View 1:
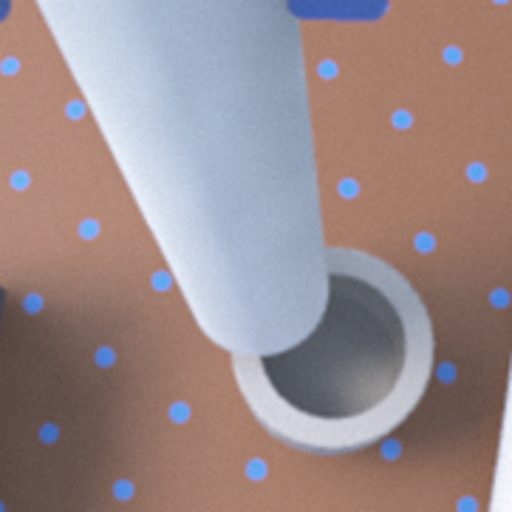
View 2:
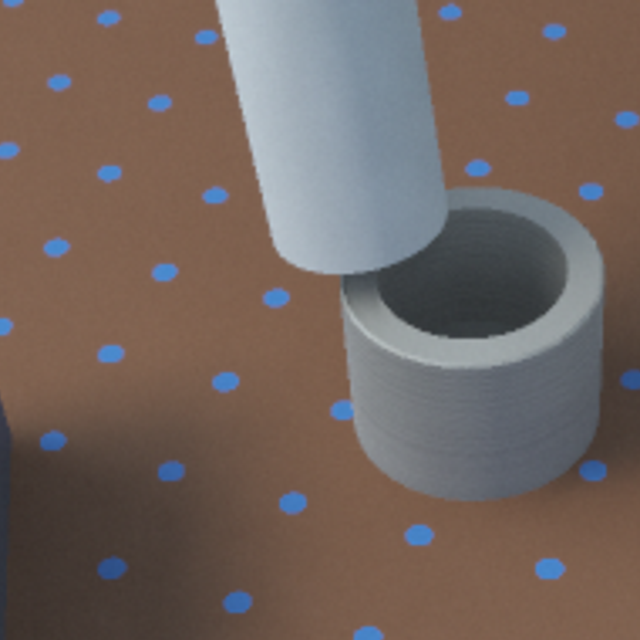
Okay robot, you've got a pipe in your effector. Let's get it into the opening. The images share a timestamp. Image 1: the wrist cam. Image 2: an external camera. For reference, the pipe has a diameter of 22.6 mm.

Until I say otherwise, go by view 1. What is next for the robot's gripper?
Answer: Tilt the pipe's upper end 4 degrees right and 8 degrees toward the bottom of the picture, pivoting on its tip. Move the pipe 12.1 mm right and 8.6 mm toward the bottom of the picture. Then push it straight in.
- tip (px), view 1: [259, 289]
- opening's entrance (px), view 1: [333, 345]
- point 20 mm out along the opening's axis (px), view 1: [337, 325]
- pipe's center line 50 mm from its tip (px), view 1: [218, 149]
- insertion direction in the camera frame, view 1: [0.01, 0.02, 1.00]
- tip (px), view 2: [359, 221]
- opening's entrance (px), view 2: [471, 271]
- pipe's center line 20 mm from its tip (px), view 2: [330, 72]
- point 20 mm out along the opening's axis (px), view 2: [466, 136]
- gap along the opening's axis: 4.4 mm
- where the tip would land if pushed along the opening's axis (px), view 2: [362, 249]
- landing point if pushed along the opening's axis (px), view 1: [260, 294]
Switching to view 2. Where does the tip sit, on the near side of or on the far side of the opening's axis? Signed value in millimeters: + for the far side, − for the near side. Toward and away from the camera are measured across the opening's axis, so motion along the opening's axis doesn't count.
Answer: +5.7
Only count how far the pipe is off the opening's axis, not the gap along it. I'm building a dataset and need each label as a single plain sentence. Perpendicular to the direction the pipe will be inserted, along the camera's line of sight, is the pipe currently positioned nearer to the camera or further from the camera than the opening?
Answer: It is positioned further from the camera.
